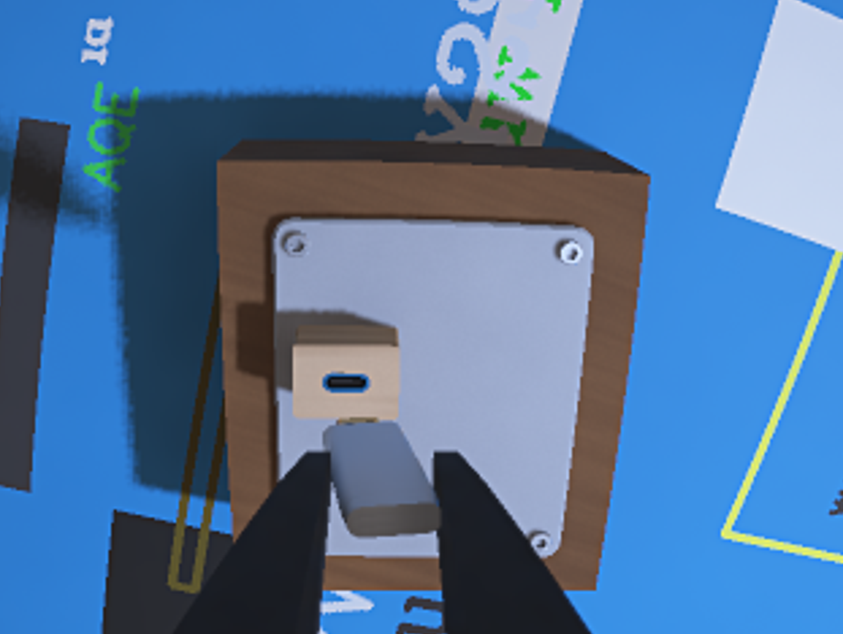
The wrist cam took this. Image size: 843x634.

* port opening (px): (346, 382)
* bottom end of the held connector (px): (357, 423)
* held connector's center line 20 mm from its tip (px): (372, 460)
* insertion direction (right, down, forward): [-0.02, -0.45, 0.89]
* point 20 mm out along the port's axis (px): (343, 421)
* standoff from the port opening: 25.1 mm
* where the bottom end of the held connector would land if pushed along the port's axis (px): (358, 375)
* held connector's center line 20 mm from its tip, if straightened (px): (356, 472)
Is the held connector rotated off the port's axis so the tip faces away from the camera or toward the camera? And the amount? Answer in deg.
6° away
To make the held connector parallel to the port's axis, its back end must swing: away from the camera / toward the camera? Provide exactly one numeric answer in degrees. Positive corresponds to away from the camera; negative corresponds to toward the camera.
+6
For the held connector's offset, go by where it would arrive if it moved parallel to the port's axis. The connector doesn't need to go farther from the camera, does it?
Yes, it does.
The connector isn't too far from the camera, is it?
No, it isn't.
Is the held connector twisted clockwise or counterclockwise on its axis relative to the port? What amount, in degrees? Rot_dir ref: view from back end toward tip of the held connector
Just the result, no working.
1° counterclockwise
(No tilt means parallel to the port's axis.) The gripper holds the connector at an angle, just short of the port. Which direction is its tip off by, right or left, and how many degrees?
Left, 7 degrees
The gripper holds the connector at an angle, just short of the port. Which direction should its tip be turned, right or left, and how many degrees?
Right, 7 degrees
